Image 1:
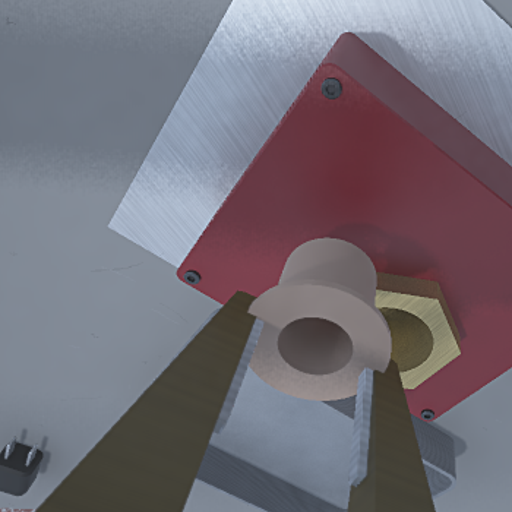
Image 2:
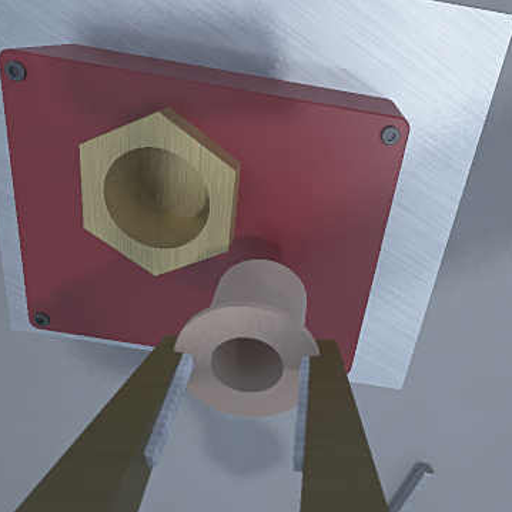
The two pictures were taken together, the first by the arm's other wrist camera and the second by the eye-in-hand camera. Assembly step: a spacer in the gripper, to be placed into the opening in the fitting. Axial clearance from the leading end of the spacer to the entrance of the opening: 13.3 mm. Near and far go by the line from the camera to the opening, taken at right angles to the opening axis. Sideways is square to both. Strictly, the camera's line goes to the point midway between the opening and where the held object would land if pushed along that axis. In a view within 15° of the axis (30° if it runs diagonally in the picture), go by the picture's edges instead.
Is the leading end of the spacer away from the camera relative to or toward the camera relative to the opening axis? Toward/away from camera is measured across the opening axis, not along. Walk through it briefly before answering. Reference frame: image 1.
Image 1: leading end at [330, 278], opening at [387, 342]
Image 2: leading end at [261, 298], opening at [156, 200]
Let g be the gap along the axis, d the offset away from image 1's camera, and s the offset to the right in image 1
s ≈ -20.6 mm
In image 1 it looks -16.2 mm out along the axis: 0.71 g + 0.7 d + 0.06 s = -16.2
In image 2 it looks 40.1 mm across the axis (down is positive): -0.93 d - 0.36 s = 40.1
Solving: g = 13.6 mm, d = -35.1 mm
Answer: Toward
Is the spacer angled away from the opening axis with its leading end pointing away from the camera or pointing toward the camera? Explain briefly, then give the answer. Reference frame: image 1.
Leading end at [330, 278]
20 mm back along its center line: [320, 323]
If it were straight, that would be at [318, 327]
The difference has a component of 4.4 px toward the camera
At about 2.89 px/mm, that's 4.4 / 2.89 = 1.5 mm
Its rear end leans asin(1.5 / 20) = 4° that way, so its leading end points away from the camera
Answer: Away
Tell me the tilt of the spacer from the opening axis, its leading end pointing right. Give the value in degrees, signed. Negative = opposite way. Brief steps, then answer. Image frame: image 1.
Leading end at [330, 278]
20 mm back along its center line: [320, 323]
If it were straight, that would be at [318, 327]
The difference has a component of 2.1 px right
At about 4.01 px/mm, that's 2.1 / 4.01 = 0.5 mm
Its rear end leans asin(0.5 / 20) = 1° that way, so its leading end points left
Answer: -1
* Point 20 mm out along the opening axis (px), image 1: [383, 388]
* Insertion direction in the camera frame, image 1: [0.07, -0.57, 0.82]
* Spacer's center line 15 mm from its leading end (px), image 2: [254, 330]
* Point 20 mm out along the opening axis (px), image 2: [131, 225]
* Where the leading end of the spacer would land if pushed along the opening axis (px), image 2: [267, 277]
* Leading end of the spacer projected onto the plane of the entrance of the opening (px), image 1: [337, 251]
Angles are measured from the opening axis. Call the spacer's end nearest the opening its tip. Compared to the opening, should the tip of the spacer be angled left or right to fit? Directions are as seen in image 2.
Right.
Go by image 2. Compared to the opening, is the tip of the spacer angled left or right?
Left.
